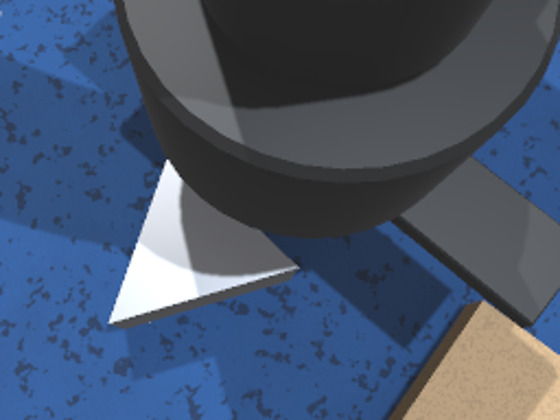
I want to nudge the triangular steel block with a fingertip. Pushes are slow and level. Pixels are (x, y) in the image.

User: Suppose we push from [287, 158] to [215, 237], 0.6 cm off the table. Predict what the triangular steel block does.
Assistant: It slides along with almost no turn.
